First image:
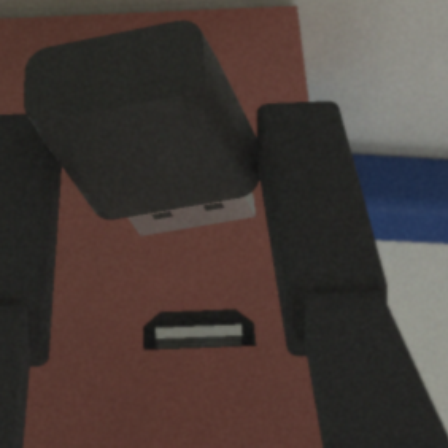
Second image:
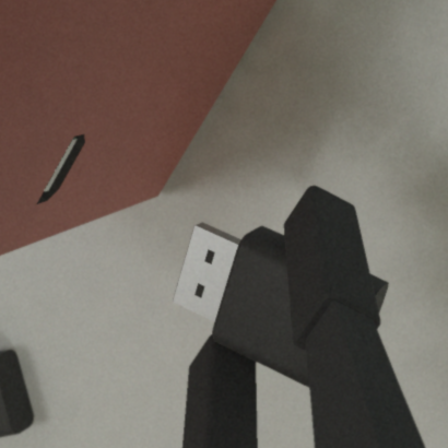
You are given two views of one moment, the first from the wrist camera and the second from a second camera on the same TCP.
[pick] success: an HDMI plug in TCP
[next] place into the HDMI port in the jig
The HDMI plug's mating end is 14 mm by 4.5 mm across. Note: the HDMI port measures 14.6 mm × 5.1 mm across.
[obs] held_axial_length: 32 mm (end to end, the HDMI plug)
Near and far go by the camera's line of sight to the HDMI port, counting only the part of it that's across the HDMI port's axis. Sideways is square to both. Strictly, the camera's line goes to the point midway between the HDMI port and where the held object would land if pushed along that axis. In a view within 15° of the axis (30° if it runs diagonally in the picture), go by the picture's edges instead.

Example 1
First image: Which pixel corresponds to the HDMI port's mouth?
[198, 329]

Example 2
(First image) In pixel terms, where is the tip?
[196, 210]

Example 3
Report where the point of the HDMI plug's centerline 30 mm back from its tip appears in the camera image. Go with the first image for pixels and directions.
[118, 80]

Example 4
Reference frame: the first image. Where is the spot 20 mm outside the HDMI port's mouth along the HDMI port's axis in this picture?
[198, 261]

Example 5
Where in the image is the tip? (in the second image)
[188, 260]

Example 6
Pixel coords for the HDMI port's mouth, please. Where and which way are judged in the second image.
[63, 168]

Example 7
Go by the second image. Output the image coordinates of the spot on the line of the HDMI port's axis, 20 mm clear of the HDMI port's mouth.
[150, 240]

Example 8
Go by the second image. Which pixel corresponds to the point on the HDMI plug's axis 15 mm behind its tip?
[267, 296]

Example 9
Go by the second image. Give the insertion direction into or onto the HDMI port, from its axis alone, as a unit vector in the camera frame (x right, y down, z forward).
[-0.76, -0.58, 0.28]

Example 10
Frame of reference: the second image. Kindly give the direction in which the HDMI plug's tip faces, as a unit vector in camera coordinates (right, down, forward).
[-0.87, -0.34, 0.35]

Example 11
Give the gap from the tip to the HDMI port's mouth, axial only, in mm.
26.4 mm

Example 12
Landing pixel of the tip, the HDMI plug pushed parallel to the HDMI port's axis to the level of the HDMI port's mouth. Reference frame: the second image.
[75, 165]

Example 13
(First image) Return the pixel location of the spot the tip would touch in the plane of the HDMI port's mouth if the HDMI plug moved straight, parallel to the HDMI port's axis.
[197, 303]

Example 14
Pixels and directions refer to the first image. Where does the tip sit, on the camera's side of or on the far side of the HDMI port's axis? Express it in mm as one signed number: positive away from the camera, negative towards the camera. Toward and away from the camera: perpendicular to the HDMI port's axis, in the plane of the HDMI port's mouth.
3.5

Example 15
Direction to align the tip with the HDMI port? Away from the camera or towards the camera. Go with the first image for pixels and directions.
Towards

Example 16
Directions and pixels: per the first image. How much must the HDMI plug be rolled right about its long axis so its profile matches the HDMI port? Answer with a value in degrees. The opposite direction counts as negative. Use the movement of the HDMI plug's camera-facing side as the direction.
0

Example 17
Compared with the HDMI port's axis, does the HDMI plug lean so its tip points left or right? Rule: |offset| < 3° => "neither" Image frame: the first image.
Right

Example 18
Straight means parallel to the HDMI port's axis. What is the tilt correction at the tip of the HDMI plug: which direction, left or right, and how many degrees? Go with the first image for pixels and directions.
Left, 16°

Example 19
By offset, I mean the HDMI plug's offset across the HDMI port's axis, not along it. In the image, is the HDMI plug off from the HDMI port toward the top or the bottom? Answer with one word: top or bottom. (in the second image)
top

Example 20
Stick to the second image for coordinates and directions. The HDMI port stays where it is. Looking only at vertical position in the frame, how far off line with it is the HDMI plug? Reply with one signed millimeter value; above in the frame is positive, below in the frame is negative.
+1.6 mm

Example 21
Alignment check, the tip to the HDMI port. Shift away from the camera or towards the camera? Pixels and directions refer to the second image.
Towards
